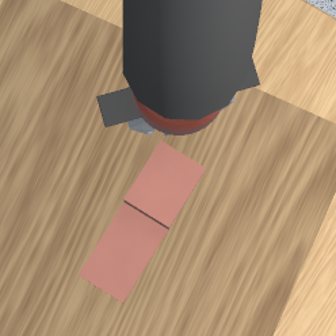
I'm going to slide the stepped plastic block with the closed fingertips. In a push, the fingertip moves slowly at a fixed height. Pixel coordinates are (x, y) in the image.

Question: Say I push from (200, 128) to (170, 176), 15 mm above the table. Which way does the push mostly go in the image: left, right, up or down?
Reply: down

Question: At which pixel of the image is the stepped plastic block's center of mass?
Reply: (148, 211)

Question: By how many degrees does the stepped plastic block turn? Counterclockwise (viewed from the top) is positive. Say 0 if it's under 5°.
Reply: 0
